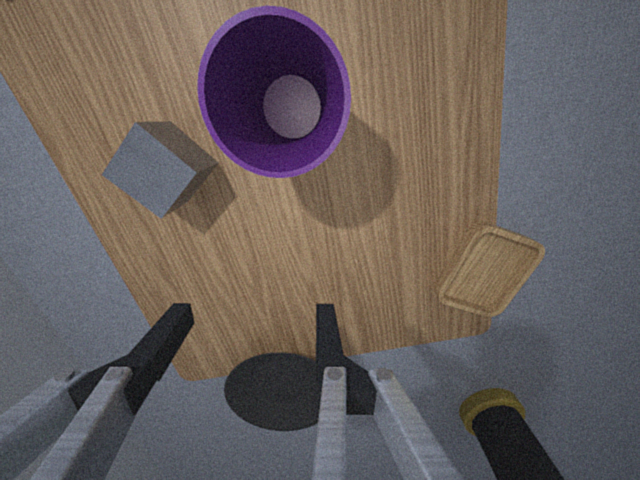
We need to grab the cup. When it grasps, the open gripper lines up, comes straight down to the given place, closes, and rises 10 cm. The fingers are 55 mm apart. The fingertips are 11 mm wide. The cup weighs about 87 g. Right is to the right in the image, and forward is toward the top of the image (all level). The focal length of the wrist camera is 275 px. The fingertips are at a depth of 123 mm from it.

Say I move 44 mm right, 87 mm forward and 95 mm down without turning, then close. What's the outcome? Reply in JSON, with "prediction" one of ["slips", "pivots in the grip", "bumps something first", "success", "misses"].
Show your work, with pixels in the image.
Open fingertips: (299, 104) and (385, 105)
Their height above the table: 89 mm
Way in: clear.
The fingers overlap it by 24 mm from their tips.
Width at the pads: 6 mm
Once gripped, the pads press on it about 5° from head-on.
Weight: about 87 g
Center of mass: (286, 105), 39 mm horizontally from the middle of where it's gripped
The pads can hold that.
Answer: {"prediction": "success"}

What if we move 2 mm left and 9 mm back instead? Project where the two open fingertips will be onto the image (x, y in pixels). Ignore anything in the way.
(191, 328) and (311, 328)

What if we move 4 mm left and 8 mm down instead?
(190, 302) and (307, 302)

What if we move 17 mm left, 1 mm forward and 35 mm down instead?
(188, 270) and (287, 270)

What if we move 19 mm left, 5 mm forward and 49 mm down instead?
(193, 252) and (285, 253)

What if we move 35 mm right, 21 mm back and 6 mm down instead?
(275, 338) and (385, 338)

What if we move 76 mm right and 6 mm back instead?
(362, 322) and (482, 322)

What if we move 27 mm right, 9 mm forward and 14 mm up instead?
(243, 316) and (385, 316)

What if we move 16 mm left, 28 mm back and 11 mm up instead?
(160, 378) and (282, 378)
